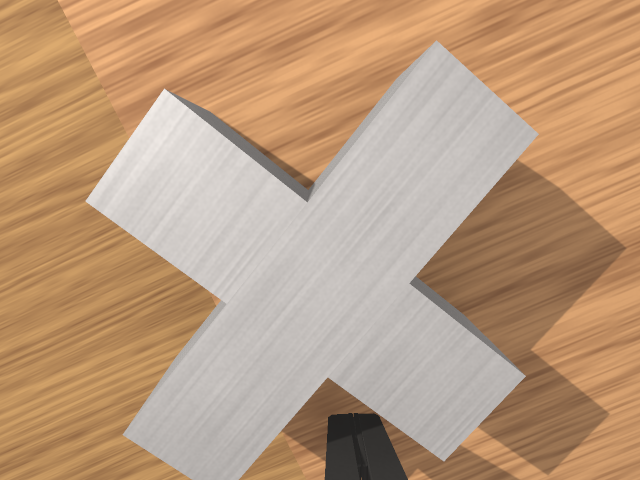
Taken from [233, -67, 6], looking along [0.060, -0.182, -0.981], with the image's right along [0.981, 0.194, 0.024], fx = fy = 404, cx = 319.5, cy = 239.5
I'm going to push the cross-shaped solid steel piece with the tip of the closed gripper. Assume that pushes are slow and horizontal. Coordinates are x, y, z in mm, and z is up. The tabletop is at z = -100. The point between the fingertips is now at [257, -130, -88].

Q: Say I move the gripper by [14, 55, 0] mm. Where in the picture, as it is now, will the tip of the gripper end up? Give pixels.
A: [456, 227]

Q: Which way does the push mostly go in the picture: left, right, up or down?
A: up

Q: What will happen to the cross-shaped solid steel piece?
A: It slides, and turns counterclockwise by about 50° (seen from above).
